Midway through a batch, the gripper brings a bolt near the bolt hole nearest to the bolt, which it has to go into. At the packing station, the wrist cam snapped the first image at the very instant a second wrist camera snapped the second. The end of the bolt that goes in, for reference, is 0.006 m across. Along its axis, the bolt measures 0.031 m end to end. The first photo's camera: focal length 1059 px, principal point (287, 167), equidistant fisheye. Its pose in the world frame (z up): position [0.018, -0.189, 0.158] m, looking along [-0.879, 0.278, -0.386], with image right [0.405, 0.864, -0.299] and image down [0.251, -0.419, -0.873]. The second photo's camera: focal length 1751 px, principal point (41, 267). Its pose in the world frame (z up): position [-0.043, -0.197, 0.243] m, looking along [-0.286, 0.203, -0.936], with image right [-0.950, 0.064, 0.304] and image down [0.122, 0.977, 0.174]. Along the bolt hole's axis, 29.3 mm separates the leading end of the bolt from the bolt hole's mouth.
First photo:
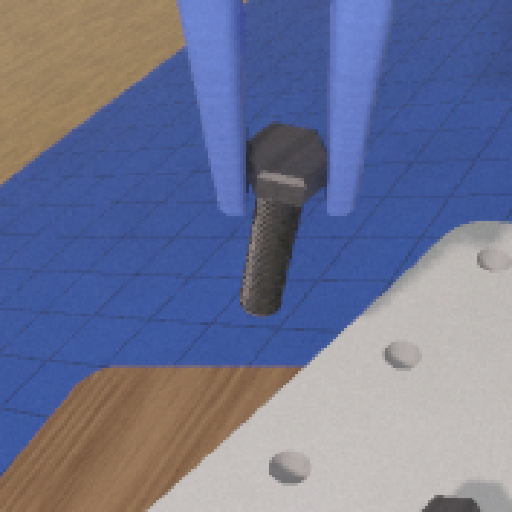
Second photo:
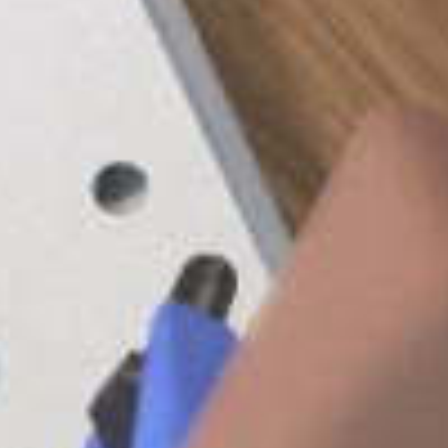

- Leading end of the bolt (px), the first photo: (260, 300)
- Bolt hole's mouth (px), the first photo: (289, 467)
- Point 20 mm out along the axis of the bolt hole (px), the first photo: (290, 386)
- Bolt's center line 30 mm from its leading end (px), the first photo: (287, 157)
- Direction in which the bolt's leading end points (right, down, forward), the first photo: [-0.13, 0.66, 0.74]
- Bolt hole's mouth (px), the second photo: (120, 189)
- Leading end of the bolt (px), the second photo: (209, 278)
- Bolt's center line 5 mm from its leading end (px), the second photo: (201, 298)
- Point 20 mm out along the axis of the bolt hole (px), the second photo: (119, 248)
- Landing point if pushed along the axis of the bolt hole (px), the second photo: (198, 186)
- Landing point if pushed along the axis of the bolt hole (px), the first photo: (263, 427)

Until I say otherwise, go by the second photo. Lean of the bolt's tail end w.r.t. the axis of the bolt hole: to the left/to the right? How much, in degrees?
Left, 12 deg

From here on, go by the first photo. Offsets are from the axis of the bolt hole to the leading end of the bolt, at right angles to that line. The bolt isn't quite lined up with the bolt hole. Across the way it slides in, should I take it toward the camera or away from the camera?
toward

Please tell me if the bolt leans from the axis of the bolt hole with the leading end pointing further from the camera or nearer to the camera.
Further

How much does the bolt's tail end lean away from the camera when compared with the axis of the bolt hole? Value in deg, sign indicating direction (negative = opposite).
-10
